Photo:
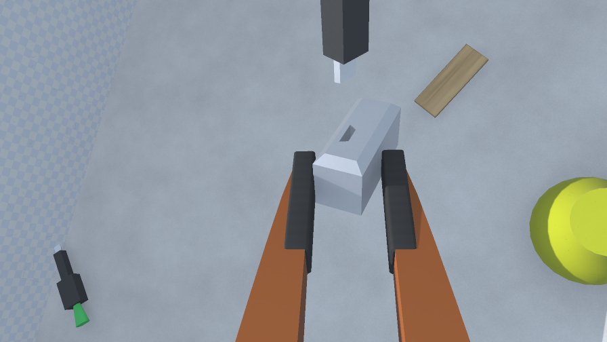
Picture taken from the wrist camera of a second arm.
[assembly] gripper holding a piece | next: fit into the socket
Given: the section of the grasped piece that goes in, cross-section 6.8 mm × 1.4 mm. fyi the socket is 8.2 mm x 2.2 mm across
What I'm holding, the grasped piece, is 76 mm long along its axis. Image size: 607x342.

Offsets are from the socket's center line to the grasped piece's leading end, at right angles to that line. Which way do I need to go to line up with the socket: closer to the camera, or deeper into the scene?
Closer to the camera.

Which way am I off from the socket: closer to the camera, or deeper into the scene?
Deeper into the scene.

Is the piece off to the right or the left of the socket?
It's off to the left.

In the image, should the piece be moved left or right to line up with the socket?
Right

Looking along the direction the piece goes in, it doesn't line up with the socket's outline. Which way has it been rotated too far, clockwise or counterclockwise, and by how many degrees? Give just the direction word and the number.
clockwise 24
